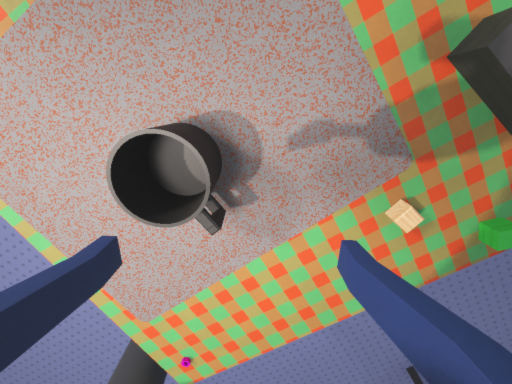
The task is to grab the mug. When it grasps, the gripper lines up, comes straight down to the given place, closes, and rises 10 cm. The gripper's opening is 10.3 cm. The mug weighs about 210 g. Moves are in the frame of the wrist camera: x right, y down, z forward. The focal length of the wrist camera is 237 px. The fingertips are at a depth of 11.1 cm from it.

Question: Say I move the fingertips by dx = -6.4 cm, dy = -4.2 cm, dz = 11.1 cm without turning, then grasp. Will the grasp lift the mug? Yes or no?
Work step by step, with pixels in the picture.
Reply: Open fingertips: [120, 175] and [230, 178]
Their height above the table: 5.1 cm
Way in: clear.
The fingers overlap it by 2.5 cm from their tips.
Width at the pads: 8.5 cm
Once gripped, the pads press on it head-on.
Weight: about 210 g
Center of mass: [179, 172], 0.4 cm horizontally from the middle of where it's gripped
The pads can hold that.
Answer: Yes

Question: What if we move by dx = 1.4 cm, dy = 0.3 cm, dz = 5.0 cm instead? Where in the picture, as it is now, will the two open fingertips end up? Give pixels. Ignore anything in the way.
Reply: [182, 235] and [333, 238]

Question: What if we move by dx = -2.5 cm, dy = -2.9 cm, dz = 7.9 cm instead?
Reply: [144, 189] and [273, 192]

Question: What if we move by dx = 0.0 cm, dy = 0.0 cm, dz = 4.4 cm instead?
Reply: [158, 233] and [315, 236]

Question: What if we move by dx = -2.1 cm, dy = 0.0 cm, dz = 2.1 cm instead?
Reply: [104, 241] and [289, 244]
